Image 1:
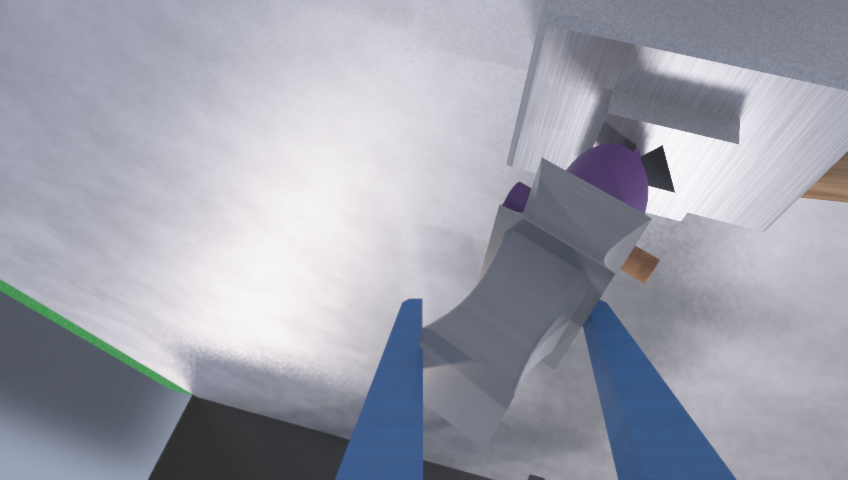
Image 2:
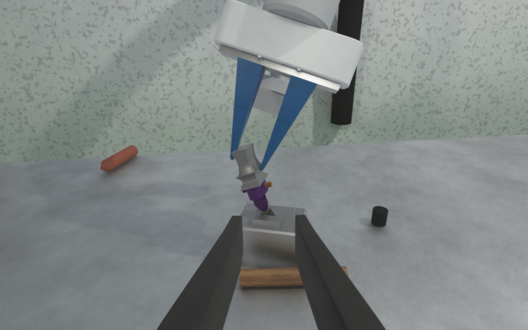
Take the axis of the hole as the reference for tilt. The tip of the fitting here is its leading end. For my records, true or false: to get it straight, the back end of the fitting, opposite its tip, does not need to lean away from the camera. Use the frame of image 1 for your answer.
False
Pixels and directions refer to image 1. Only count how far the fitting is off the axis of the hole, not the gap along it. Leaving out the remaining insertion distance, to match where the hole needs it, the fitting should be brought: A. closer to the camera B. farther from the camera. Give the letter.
B
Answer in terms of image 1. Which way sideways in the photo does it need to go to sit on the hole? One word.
right
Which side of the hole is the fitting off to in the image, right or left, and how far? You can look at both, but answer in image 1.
Left, 3 mm
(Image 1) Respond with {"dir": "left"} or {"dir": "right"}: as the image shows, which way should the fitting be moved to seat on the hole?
{"dir": "right"}
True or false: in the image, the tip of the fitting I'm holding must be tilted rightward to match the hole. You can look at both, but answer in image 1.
False
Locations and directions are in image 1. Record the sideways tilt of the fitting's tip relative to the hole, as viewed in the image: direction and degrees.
Right, 18°
